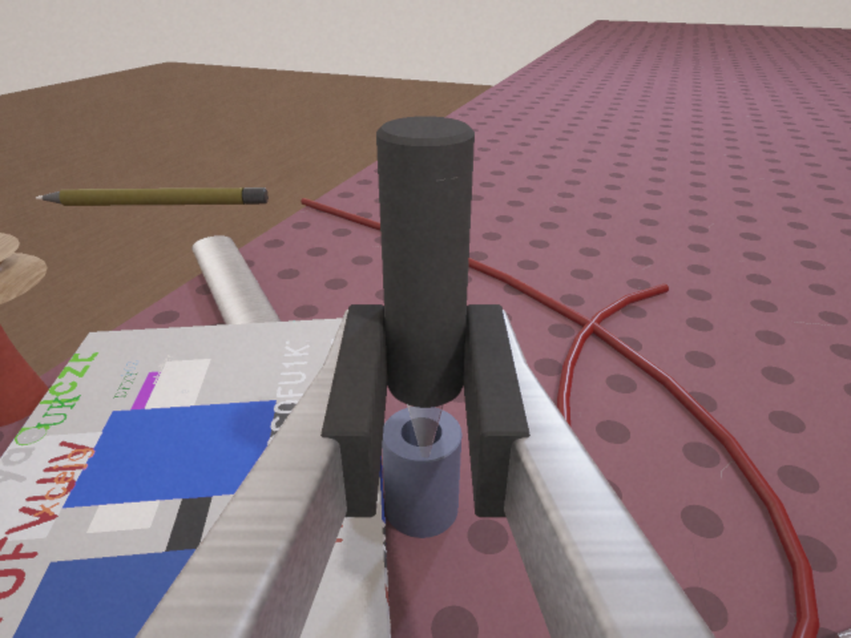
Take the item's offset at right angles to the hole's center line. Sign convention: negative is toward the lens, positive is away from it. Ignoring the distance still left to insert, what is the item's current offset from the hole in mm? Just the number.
-10.8
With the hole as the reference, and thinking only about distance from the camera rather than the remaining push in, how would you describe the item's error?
Closer to the camera than the target
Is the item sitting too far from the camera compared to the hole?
No
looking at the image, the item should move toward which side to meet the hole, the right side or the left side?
the left side
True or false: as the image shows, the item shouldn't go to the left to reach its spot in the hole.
False
